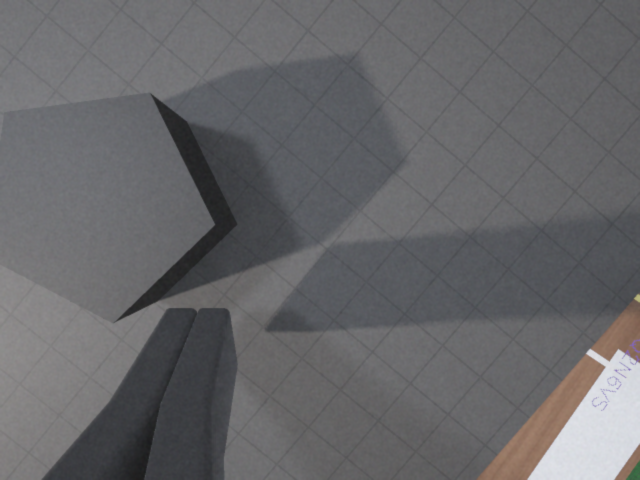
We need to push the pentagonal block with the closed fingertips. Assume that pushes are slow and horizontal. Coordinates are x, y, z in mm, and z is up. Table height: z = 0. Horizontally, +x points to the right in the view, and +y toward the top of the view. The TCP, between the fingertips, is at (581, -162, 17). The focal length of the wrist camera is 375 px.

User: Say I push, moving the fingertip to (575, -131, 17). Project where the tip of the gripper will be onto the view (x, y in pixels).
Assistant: (180, 231)

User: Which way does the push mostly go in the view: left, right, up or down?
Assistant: up

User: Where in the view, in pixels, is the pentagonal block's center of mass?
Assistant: (121, 205)

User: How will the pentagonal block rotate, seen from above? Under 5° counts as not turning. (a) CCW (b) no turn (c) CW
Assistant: a
